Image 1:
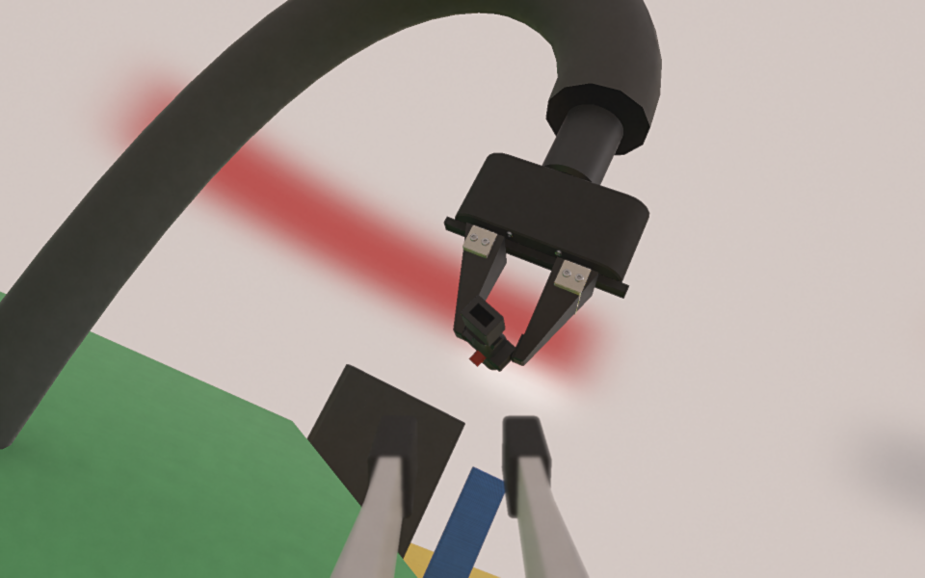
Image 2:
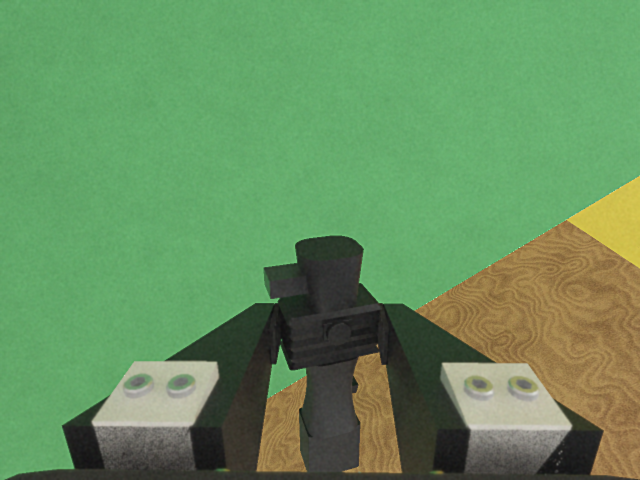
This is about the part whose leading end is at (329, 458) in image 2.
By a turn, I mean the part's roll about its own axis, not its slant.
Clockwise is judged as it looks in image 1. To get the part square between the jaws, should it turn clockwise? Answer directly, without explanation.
no
